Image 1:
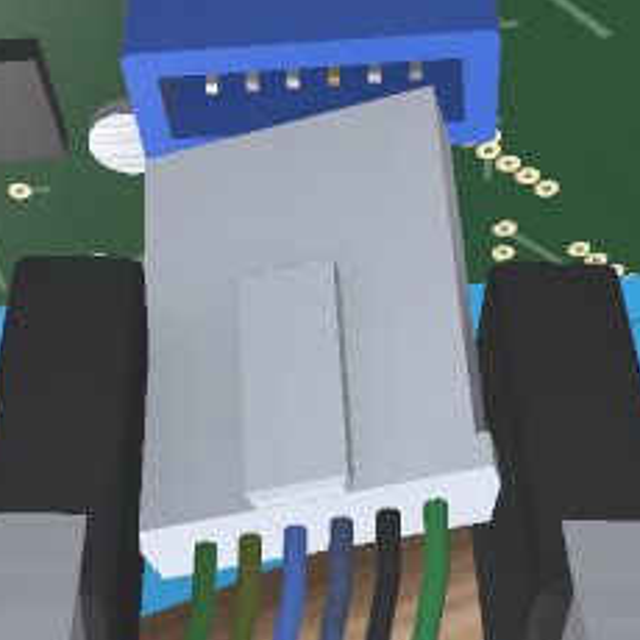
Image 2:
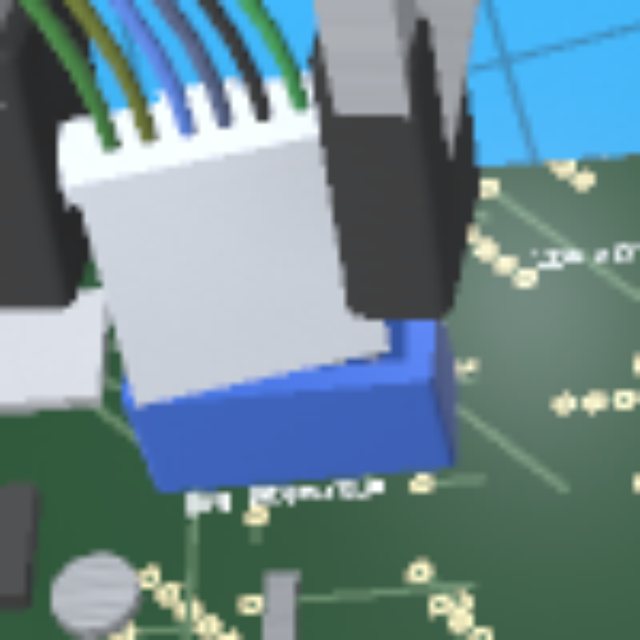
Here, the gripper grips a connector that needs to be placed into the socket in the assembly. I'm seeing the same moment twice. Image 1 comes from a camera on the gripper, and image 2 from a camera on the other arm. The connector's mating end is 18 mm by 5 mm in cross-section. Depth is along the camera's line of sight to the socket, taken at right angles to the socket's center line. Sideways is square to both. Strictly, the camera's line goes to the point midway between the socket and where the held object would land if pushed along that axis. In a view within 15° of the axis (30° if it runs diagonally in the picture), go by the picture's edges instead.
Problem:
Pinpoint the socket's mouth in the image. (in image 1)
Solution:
(313, 100)
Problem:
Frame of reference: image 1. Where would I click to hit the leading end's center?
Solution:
(296, 147)
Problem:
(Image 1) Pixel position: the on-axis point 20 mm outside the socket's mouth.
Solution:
(309, 374)
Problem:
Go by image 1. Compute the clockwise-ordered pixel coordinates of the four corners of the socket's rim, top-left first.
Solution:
(157, 77), (465, 57), (464, 122), (171, 139)
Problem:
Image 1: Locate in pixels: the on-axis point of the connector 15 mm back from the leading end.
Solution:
(308, 347)
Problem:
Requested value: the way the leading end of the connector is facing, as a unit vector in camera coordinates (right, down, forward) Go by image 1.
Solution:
[-0.03, -0.87, 0.50]
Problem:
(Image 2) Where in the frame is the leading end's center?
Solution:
(258, 352)
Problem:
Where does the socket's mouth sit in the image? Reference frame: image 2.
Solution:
(280, 341)
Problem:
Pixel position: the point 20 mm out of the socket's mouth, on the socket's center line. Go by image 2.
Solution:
(226, 175)
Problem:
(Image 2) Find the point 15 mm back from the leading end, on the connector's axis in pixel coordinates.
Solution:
(230, 228)
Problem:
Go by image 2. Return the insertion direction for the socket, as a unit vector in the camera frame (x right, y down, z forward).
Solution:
[-0.01, 0.62, 0.78]
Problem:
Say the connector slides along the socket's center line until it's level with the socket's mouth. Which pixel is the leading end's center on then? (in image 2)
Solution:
(263, 366)
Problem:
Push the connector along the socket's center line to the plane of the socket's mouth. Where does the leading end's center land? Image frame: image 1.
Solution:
(297, 126)
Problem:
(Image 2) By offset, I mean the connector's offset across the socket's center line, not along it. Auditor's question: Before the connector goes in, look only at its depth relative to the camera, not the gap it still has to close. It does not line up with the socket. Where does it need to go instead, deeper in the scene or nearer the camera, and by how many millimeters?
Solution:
Deeper in the scene, 1.7 mm
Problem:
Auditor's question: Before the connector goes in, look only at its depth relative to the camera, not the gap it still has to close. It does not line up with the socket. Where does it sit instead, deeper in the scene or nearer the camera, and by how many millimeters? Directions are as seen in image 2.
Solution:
Nearer the camera, 1.7 mm
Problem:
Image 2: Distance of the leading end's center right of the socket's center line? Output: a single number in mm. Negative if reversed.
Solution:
-1.7
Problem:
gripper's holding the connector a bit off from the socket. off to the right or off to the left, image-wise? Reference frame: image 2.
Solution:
to the left
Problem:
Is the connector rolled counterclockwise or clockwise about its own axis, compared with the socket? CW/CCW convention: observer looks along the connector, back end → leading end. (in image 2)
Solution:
counterclockwise
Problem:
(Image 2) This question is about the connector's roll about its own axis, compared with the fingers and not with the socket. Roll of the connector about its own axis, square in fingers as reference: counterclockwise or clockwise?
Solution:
counterclockwise
